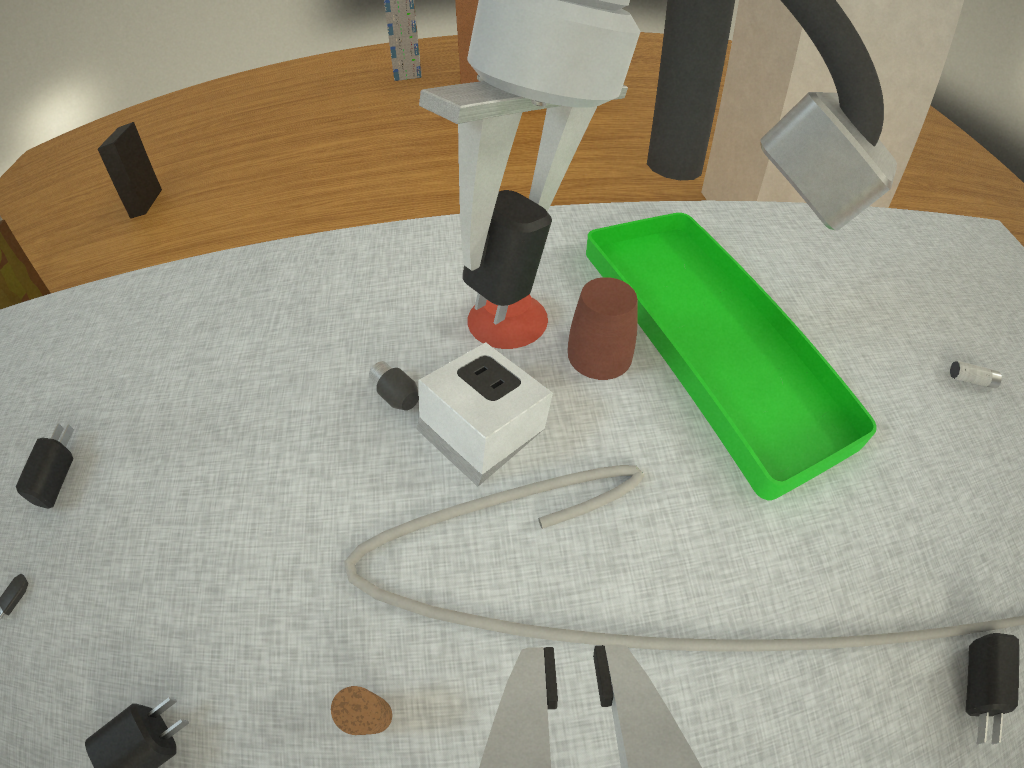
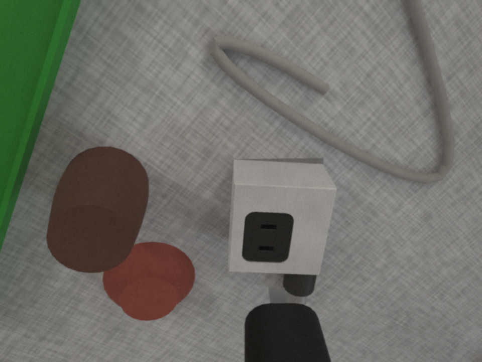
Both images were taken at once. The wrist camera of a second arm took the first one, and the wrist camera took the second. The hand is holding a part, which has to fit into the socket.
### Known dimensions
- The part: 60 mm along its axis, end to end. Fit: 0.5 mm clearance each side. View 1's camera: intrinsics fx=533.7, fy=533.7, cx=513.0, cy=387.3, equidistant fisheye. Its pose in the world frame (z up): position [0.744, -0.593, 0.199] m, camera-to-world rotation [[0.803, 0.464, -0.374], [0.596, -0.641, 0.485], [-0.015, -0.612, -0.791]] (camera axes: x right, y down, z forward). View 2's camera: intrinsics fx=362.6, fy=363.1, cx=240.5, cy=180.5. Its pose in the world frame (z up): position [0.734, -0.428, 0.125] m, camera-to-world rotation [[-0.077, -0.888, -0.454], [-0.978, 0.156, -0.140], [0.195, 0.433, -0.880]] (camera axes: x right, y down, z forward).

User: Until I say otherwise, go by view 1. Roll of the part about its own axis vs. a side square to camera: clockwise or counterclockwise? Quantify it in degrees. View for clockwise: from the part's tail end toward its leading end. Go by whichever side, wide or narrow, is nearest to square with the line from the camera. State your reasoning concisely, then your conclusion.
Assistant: Across its leading end, its midline runs from (478, 306) to (500, 322)
Square to the camera, that would run from (474, 311) to (503, 317)
So it's rolled about 35° clockwise
Final answer: Clockwise, 35°
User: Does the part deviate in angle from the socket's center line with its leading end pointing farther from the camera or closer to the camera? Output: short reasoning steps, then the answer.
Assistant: If it were straight, the part would be seen about 53° from end-on
It's seen about 50° from end-on
Its tail end leans 53 - 50 = 3° closer to the camera, so its leading end points farther from the camera
Final answer: Farther
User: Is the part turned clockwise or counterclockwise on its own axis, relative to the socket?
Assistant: Counterclockwise
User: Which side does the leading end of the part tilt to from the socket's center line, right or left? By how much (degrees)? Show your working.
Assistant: Leading end at (489, 314)
50 mm back along its center line: (510, 226)
If it were straight, that would be at (498, 221)
The difference has a component of 12.0 px right
At about 2.39 px/mm, that's 12.0 / 2.39 = 5.0 mm
Its tail end leans asin(5.0 / 50) = 6° that way, so its leading end points left
Final answer: Left, 6°
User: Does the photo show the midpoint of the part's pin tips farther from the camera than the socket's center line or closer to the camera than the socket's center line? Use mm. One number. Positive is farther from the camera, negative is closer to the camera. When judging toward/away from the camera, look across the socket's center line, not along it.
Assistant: 2.3
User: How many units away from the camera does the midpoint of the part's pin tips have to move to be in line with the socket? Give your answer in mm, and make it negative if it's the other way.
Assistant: -2.3
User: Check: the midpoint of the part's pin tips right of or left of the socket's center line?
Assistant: Left
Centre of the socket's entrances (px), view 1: (488, 377)
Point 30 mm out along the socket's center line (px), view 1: (493, 332)
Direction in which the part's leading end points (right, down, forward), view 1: [-0.20, 0.65, 0.73]
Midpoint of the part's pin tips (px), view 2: (276, 302)
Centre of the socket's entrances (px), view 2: (267, 238)
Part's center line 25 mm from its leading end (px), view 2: (282, 350)
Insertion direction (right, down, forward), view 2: [-0.02, -0.43, 0.90]
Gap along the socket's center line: 39.1 mm
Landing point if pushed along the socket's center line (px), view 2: (267, 244)
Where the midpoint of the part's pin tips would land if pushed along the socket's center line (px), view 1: (483, 373)
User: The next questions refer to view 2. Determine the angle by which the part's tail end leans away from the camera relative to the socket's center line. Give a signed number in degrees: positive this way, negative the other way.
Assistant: -6
